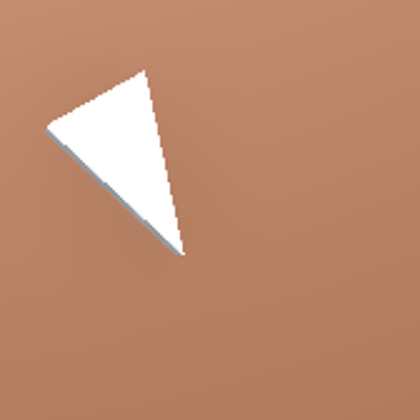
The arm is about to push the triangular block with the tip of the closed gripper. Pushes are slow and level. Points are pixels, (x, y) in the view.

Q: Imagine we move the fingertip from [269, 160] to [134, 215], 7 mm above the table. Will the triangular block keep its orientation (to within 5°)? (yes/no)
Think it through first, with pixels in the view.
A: In the view, it goes mostly left.
The center of mass is at [121, 153].
The push's line passes below the center of mass.
Pushing left, below the center of mass, turns it clockwise.
Answer: no
